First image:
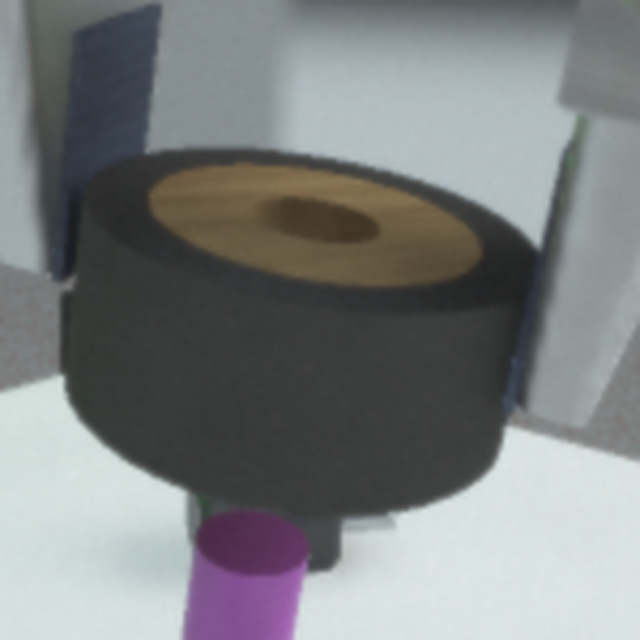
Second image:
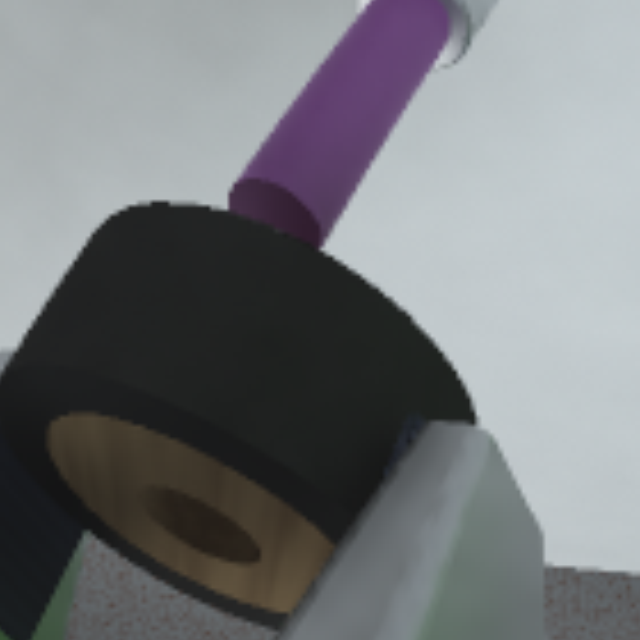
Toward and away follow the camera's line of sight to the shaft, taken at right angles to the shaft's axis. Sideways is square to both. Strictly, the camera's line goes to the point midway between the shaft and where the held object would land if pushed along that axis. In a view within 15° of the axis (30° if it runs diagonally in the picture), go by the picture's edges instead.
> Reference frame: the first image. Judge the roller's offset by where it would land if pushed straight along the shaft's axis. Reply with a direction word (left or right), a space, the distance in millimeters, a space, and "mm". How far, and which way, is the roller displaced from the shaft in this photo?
right 0.9 mm
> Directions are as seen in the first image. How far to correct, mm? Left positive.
0.9 mm
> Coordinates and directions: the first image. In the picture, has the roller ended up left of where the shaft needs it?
No
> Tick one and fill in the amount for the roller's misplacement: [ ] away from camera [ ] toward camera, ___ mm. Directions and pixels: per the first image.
Away from camera, 7.9 mm
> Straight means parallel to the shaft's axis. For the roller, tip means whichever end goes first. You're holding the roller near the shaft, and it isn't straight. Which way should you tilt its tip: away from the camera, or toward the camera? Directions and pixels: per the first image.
away
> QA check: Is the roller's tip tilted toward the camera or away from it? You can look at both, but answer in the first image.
The tip is tilted 2° toward the camera.
